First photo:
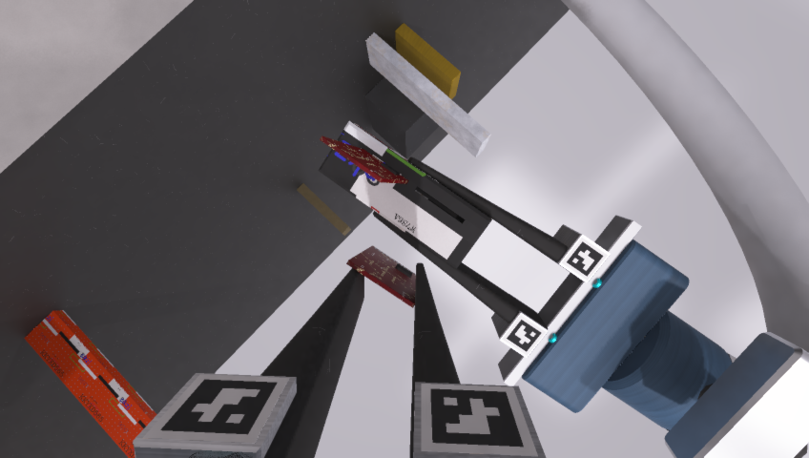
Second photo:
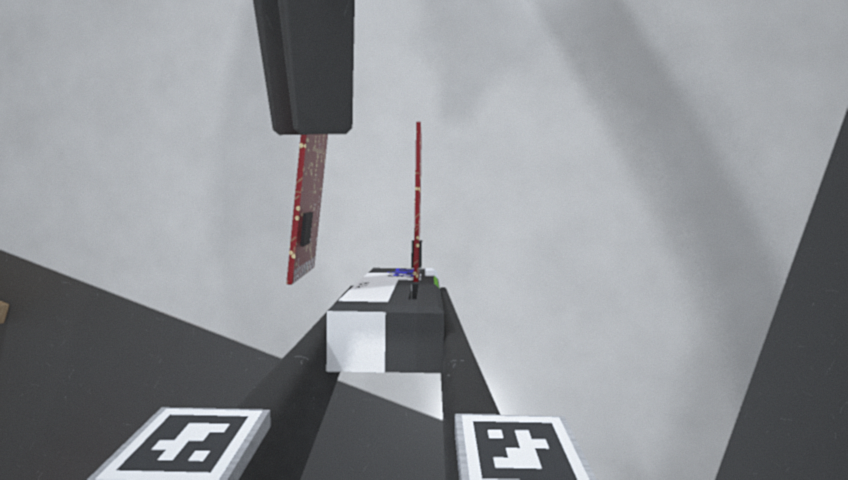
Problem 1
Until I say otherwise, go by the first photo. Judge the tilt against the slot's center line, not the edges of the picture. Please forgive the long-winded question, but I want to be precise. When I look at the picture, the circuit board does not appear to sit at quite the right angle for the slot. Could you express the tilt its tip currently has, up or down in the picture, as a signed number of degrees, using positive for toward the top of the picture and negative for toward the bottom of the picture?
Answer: -3°
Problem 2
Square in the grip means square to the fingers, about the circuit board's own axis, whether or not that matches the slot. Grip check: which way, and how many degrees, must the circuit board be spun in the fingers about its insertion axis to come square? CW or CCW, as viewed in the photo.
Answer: CCW 32°
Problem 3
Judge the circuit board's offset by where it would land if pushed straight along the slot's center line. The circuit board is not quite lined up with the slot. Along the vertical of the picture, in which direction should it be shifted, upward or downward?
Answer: Upward
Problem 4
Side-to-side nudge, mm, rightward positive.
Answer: 20.1 mm
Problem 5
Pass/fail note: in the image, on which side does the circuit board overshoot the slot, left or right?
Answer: Left
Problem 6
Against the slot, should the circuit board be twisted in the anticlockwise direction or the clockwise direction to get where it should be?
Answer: clockwise
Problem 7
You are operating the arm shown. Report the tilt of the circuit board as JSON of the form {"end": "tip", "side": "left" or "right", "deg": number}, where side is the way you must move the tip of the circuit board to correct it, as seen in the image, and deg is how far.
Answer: {"end": "tip", "side": "right", "deg": 6}
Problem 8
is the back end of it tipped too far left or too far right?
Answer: right
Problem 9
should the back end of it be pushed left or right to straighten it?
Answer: left
